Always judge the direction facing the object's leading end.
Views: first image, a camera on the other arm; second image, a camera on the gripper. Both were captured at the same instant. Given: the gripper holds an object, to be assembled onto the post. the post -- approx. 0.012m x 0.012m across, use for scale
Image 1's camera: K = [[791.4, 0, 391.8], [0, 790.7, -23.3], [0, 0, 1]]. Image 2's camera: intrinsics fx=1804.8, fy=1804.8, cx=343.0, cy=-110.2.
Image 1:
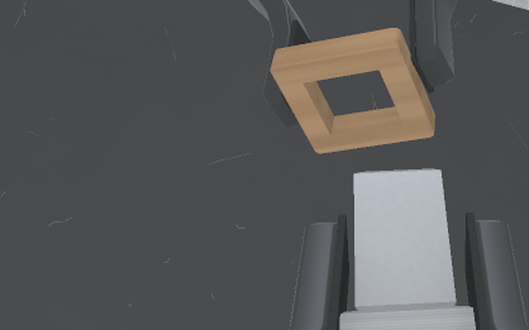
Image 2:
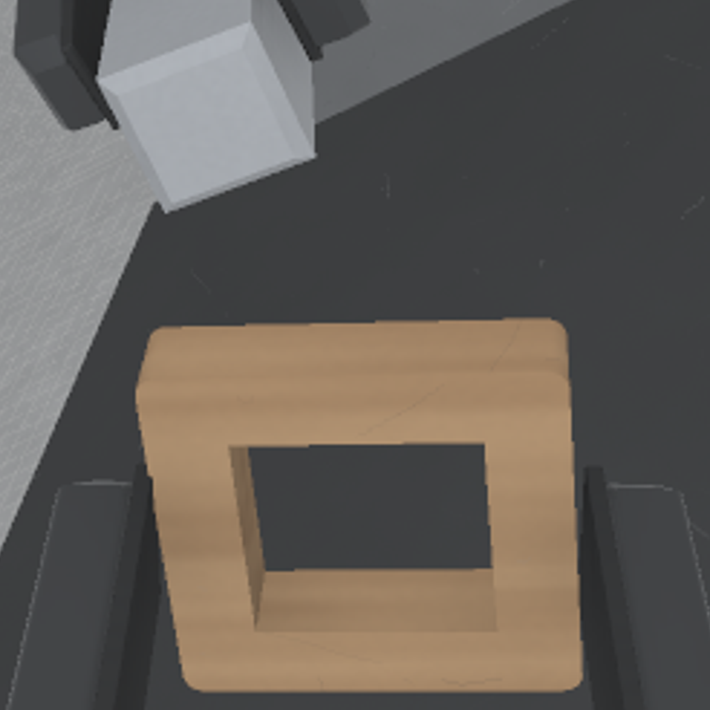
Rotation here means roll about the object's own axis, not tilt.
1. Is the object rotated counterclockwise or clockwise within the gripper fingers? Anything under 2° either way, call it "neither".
clockwise
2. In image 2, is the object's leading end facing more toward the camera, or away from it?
away
